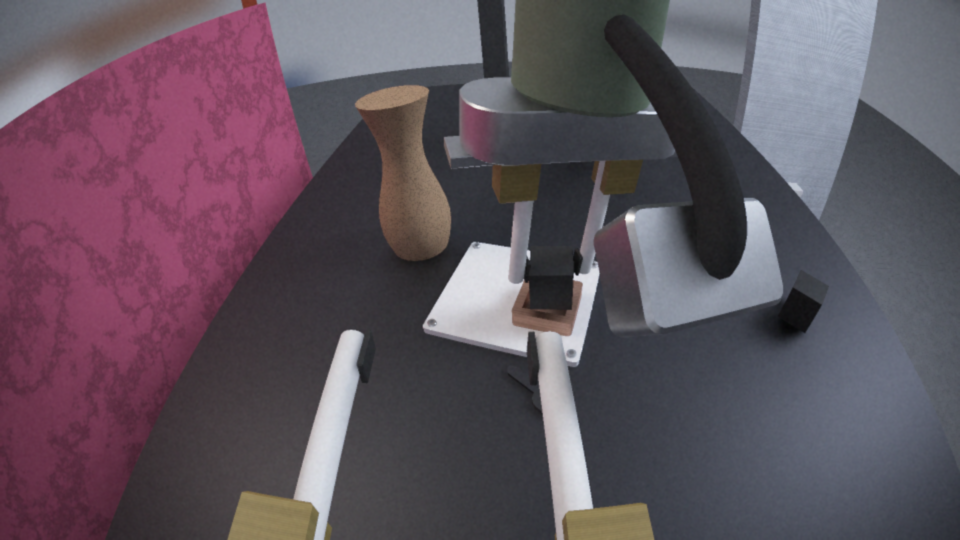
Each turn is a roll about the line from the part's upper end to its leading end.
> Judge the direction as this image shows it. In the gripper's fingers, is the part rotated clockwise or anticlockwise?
clockwise
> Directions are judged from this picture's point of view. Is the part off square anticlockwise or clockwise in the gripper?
clockwise
